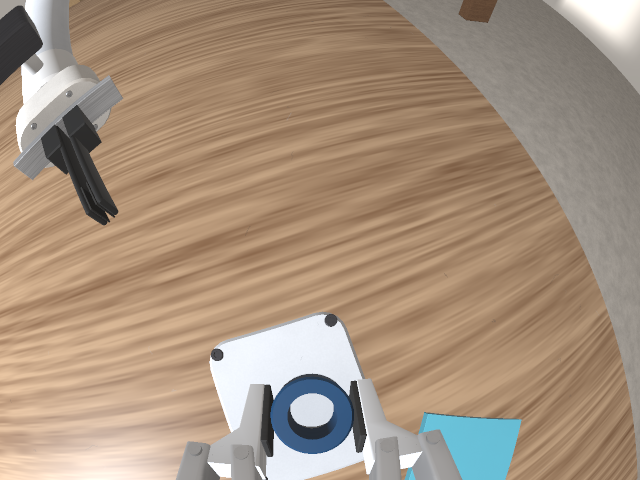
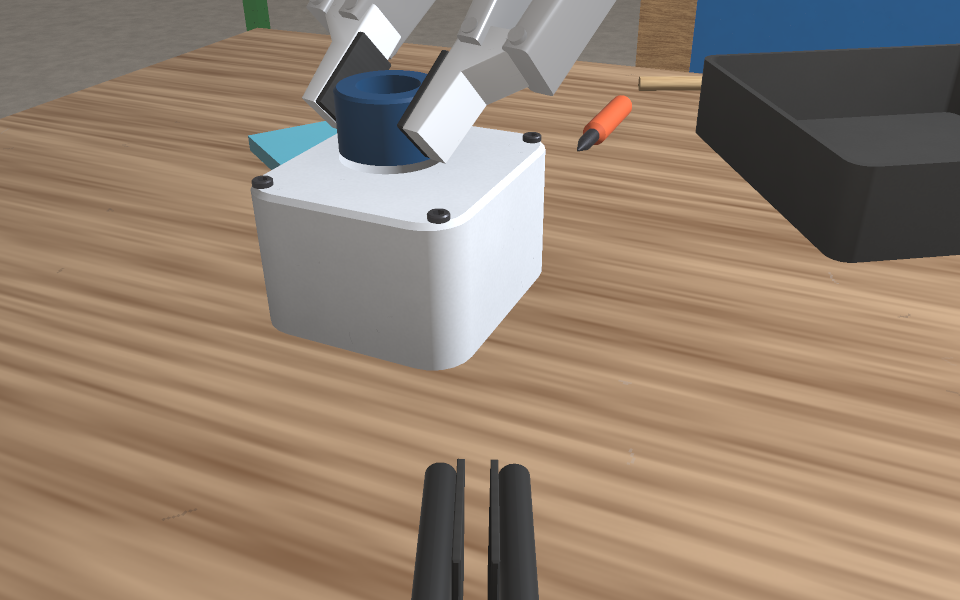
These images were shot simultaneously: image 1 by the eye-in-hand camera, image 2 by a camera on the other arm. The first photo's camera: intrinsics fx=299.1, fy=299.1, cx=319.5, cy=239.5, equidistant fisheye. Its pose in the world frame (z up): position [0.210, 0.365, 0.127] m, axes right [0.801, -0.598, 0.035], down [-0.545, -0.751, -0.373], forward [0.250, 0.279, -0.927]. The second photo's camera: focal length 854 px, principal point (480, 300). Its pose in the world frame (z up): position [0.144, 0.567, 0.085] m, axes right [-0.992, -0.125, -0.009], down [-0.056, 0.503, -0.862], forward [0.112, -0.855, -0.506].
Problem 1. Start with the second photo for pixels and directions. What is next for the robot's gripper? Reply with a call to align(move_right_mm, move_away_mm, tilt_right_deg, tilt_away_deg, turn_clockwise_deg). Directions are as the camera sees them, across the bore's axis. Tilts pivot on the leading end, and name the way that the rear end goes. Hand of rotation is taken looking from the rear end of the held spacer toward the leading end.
align(-0.1, 0.0, 0, 0, 0)

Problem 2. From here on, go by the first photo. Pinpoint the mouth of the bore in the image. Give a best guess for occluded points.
(311, 407)

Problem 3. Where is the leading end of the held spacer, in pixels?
(311, 408)

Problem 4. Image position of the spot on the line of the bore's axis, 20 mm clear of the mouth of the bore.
(312, 416)

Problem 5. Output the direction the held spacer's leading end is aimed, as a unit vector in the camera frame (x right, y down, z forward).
[-0.04, 0.37, 0.93]

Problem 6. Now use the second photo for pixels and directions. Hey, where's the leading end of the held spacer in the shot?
(392, 146)

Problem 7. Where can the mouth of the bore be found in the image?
(392, 154)

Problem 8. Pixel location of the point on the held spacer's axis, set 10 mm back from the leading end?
(389, 111)

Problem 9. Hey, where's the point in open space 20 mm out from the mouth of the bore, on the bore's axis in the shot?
(387, 82)

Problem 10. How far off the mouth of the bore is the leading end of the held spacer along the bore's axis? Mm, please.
2.2 mm

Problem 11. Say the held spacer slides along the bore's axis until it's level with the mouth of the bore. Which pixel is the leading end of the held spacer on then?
(392, 154)

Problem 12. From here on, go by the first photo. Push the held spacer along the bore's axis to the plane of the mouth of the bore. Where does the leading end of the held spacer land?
(311, 407)
